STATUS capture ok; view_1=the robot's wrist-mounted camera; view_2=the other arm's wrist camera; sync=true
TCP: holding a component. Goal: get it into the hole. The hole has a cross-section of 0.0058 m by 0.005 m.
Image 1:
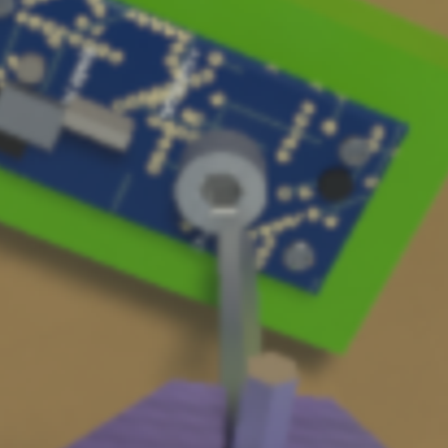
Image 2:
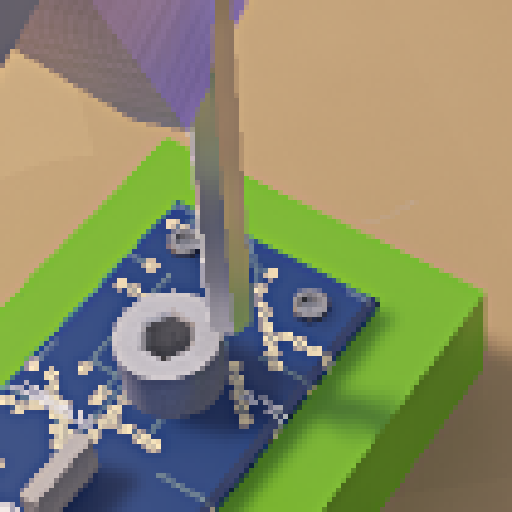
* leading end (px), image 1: (235, 241)
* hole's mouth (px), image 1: (221, 193)
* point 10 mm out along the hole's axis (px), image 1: (219, 230)
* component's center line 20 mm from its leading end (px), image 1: (239, 331)
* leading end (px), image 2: (229, 318)
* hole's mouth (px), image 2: (167, 334)
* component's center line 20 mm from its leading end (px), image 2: (218, 189)
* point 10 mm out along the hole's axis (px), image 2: (155, 275)
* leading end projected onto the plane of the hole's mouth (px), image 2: (230, 326)
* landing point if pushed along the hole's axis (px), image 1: (235, 236)
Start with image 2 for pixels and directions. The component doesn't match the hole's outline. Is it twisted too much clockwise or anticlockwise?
anticlockwise
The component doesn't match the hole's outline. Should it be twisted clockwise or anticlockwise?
clockwise
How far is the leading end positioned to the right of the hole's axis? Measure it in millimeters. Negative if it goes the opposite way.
+6.5
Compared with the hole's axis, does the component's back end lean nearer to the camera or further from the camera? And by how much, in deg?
further, 1 deg
